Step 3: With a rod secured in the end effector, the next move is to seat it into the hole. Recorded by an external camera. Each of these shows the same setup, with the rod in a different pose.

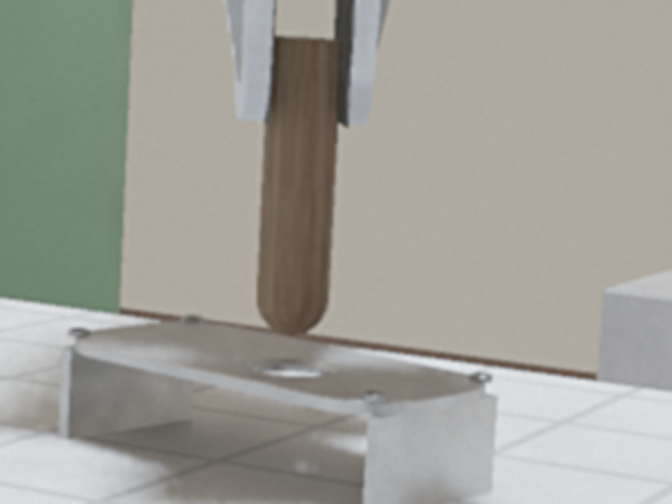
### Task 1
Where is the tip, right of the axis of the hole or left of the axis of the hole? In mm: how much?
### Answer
0 mm

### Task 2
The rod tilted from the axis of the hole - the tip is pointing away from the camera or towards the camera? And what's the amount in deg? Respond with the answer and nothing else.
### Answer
Away, 2 deg

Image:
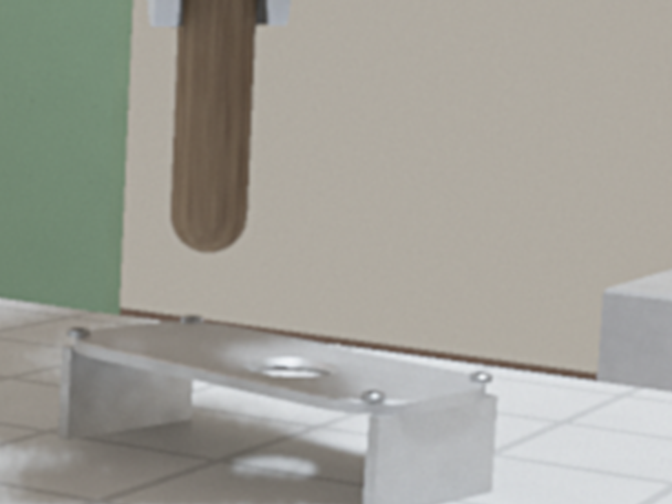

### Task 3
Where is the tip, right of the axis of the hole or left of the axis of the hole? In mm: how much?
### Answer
Left, 19 mm

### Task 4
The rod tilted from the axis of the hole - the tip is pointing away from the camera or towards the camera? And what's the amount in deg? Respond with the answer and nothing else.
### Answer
Towards, 1 deg

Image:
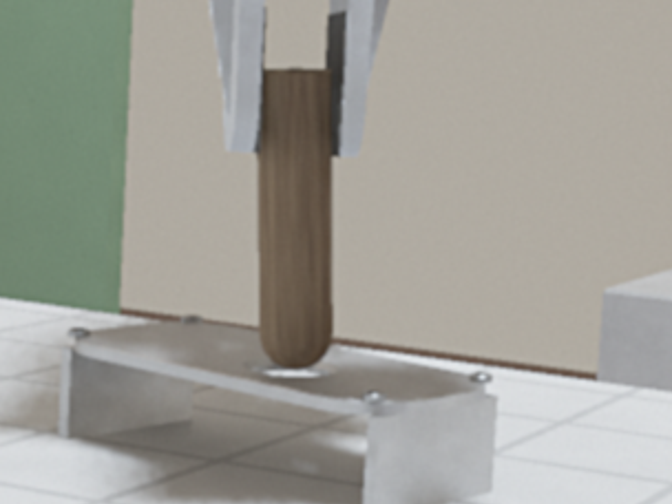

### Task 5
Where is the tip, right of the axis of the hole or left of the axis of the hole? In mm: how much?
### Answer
Right, 1 mm

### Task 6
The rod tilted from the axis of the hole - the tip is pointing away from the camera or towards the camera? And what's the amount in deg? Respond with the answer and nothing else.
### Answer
Away, 2 deg

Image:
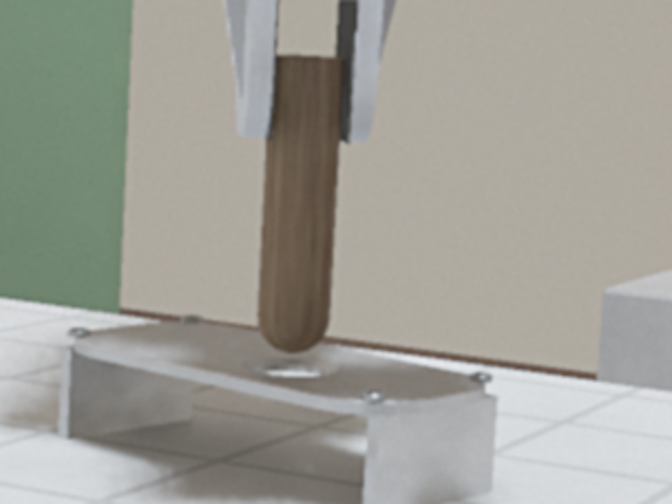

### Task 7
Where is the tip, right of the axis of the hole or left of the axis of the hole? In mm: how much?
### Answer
0 mm

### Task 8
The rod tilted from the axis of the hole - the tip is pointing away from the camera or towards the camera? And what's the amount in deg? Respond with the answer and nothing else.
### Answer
0 deg
